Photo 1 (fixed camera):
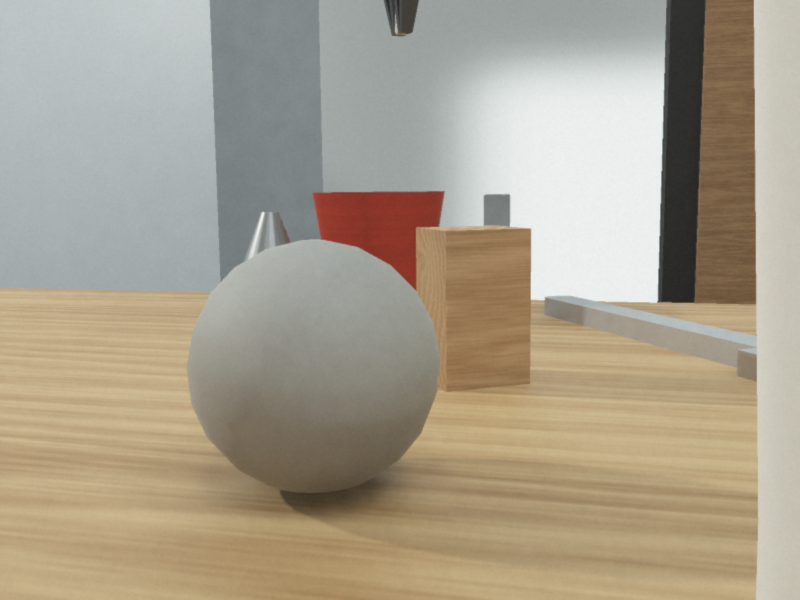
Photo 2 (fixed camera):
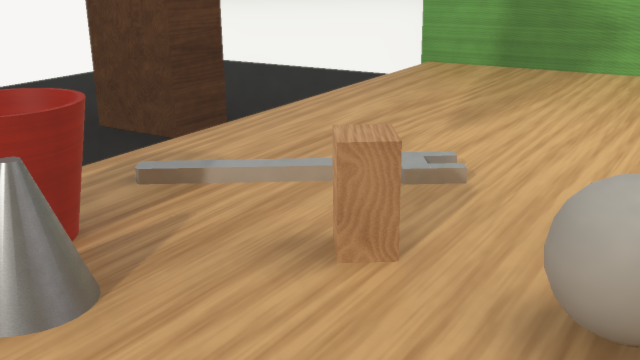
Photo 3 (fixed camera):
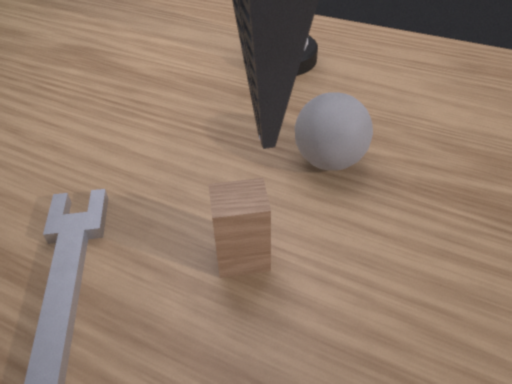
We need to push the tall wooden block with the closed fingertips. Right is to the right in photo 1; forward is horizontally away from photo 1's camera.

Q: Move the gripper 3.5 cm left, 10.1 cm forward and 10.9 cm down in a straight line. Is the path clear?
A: No.
